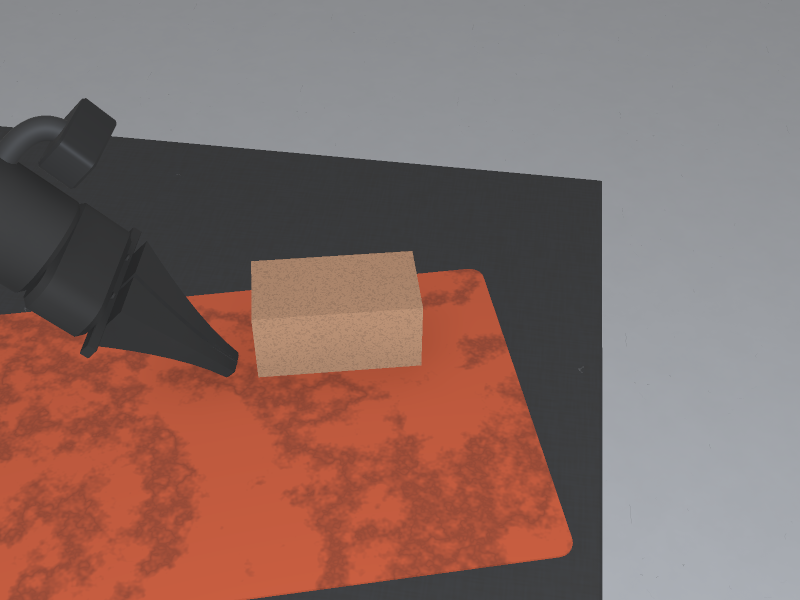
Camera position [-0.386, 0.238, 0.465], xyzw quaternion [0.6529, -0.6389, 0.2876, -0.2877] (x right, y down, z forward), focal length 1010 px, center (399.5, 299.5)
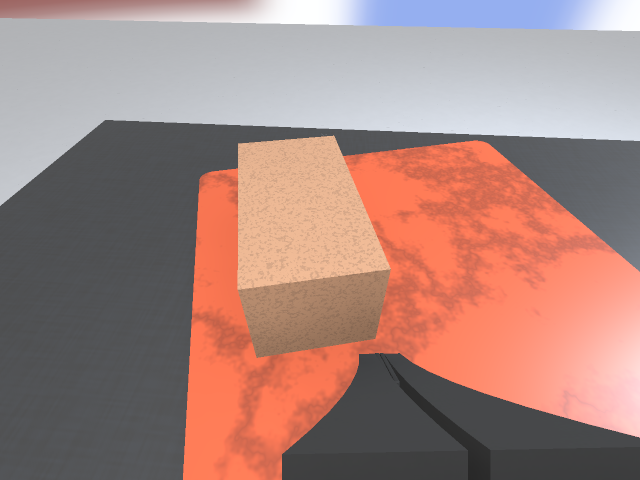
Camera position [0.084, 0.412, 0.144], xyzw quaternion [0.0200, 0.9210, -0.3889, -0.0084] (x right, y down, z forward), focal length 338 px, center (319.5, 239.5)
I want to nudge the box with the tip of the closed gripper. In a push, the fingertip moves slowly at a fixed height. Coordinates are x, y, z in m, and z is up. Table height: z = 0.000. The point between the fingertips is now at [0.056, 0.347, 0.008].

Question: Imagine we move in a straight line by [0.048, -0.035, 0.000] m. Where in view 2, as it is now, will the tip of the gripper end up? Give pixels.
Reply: [269, 296]

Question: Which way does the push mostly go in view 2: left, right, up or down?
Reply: left

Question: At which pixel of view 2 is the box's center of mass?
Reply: [300, 232]

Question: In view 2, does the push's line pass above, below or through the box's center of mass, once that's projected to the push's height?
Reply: Below it

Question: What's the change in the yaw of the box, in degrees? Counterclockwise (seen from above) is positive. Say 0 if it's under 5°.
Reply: -24

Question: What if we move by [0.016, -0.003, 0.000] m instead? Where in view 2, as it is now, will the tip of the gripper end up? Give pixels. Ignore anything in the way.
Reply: [341, 355]
